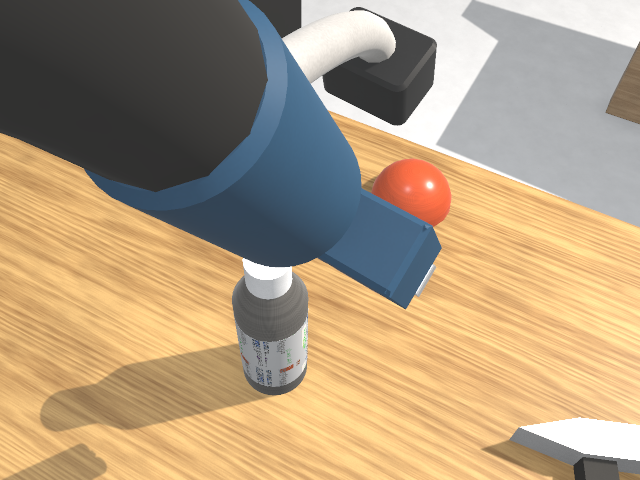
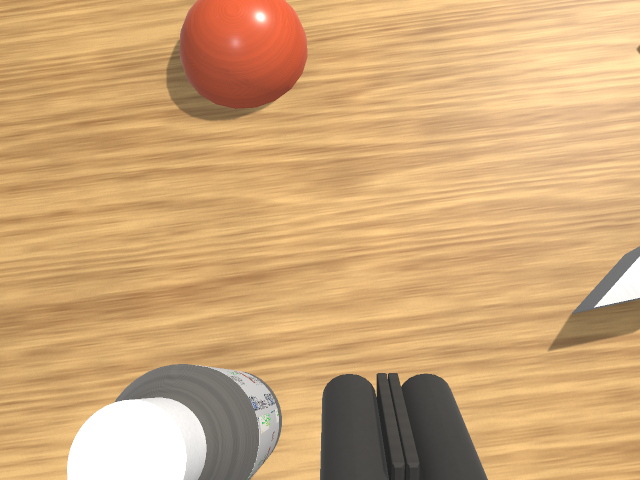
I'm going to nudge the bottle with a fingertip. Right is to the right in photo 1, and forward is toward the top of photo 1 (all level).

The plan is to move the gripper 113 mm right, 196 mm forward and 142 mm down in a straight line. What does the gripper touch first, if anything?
Nothing
